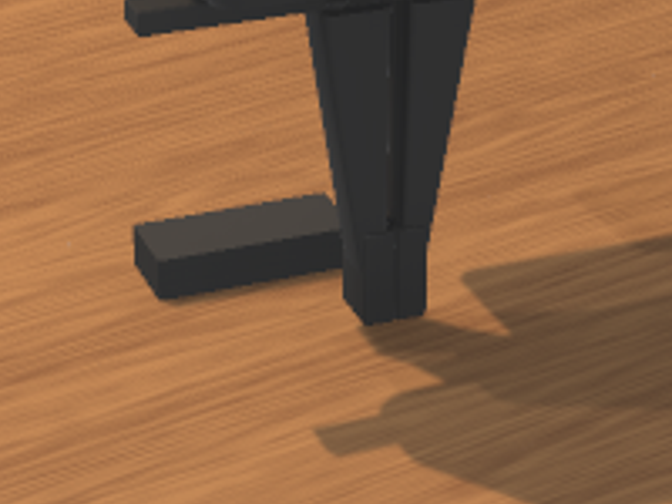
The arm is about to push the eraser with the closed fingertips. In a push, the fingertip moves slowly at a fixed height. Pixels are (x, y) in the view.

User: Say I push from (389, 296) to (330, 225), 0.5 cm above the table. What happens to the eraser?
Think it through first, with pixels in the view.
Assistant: In the view, it goes mostly up.
The center of mass is at (243, 245).
The push's line passes right of the center of mass.
Pushing up, right of the center of mass, turns it counterclockwise.
Answer: It slides, and turns counterclockwise by about 35° (seen from above).
